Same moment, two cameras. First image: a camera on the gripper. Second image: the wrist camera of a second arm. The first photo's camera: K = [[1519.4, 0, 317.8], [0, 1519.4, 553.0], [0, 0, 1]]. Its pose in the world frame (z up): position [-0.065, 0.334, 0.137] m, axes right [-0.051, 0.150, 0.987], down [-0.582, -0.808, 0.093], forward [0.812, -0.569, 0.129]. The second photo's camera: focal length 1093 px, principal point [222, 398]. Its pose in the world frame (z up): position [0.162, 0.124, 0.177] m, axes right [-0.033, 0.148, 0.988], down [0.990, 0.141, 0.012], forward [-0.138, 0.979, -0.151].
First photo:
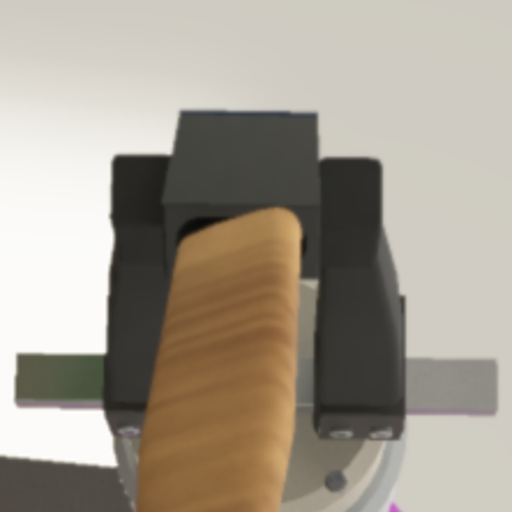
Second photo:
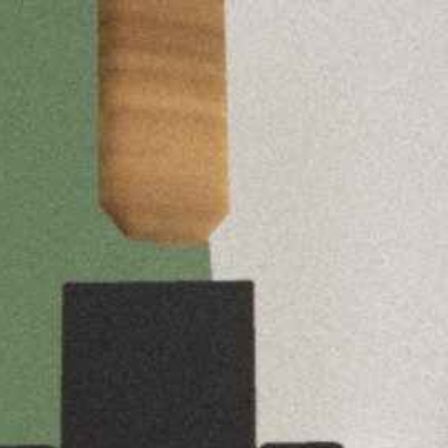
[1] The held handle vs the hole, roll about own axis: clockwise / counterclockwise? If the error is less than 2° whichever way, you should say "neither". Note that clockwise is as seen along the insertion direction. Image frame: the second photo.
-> Counterclockwise
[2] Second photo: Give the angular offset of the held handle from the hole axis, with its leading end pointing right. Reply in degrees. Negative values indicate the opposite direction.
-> 1
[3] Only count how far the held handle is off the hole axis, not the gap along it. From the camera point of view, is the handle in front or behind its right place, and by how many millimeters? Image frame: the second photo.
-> Behind, 5.2 mm
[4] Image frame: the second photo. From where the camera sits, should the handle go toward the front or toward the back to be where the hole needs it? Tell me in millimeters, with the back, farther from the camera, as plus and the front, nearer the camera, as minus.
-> -5.2 mm
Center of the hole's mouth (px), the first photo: [241, 243]
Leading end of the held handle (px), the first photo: [240, 230]
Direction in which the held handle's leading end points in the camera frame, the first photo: [0.00, -0.57, 0.82]
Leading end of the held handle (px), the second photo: [165, 239]
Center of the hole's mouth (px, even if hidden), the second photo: [161, 292]
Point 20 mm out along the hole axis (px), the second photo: [161, 130]
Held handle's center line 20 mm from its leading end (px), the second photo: [163, 87]
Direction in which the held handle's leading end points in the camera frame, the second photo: [0.02, 0.99, -0.15]
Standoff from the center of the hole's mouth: 7.9 mm
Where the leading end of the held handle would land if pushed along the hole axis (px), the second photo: [166, 302]
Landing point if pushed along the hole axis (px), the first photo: [242, 207]
